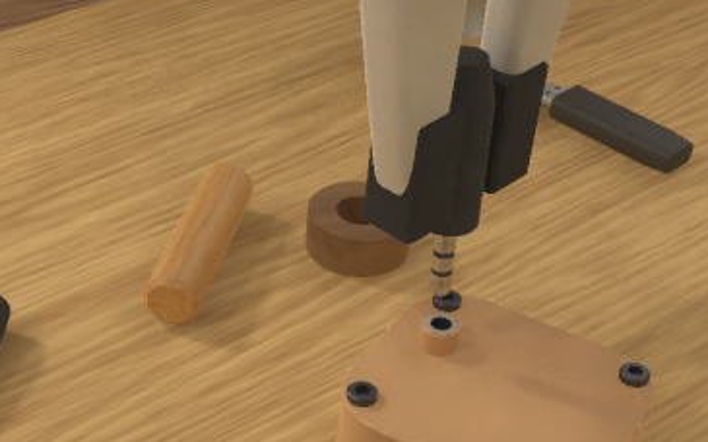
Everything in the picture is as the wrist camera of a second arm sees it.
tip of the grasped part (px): (439,292)
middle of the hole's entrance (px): (441,323)
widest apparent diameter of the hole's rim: 22 px
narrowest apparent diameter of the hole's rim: 13 px
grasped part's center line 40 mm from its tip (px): (466,66)
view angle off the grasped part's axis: 54.9°
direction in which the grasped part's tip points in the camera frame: [-0.02, 0.73, 0.68]
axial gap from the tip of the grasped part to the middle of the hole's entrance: 7.6 mm
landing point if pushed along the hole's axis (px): (433,328)
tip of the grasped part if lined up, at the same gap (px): (447,287)
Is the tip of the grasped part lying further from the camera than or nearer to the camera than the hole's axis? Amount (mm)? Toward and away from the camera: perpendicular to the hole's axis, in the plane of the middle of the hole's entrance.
nearer, 1.5 mm
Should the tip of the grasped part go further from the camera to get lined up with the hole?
yes
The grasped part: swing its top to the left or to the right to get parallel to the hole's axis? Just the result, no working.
right
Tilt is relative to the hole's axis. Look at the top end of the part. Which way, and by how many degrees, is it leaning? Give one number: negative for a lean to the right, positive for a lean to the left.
+1.8°
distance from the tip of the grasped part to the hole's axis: 1.9 mm
